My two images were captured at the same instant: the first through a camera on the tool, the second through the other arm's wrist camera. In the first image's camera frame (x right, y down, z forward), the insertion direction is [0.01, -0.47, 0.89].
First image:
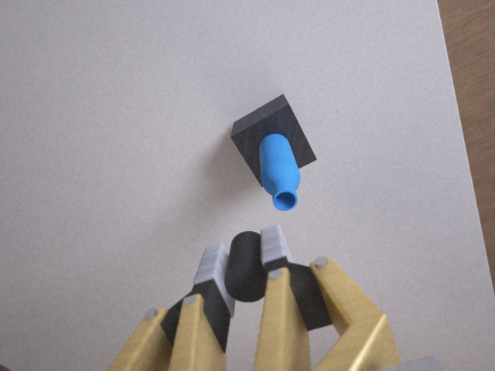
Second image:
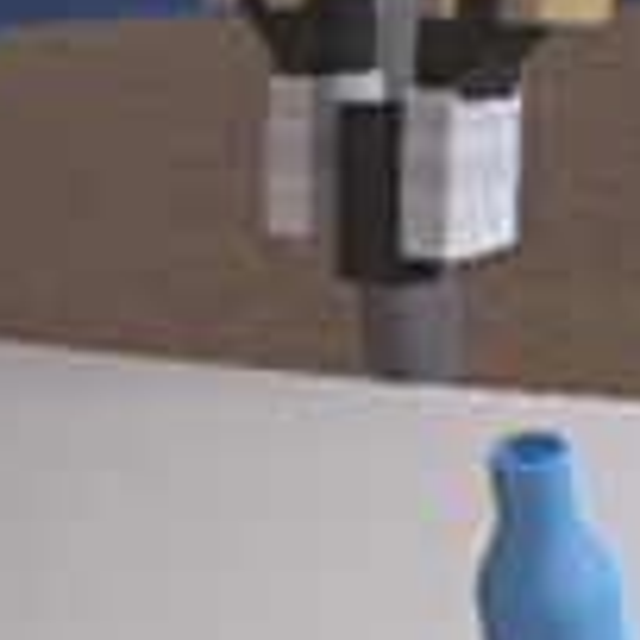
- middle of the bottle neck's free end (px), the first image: [285, 200]
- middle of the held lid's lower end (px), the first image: [249, 247]
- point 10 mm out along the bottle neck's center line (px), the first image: [287, 210]
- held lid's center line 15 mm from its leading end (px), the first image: [248, 264]
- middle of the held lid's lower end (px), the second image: [388, 274]
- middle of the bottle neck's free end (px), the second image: [527, 447]
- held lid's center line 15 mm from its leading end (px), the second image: [390, 188]
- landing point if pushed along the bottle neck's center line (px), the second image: [413, 432]
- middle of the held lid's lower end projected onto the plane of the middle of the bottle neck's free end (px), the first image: [249, 214]
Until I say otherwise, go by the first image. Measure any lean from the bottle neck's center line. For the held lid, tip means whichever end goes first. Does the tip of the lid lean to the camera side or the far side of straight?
It leans to the far side, by 11°.
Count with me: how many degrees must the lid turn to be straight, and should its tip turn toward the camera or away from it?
11 degrees, toward the camera.
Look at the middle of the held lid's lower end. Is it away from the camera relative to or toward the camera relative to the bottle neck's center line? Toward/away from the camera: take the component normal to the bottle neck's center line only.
away
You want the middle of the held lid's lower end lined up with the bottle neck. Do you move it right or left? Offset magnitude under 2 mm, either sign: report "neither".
right
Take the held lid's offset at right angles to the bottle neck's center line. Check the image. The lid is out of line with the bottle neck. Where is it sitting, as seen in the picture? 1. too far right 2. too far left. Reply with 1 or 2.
2
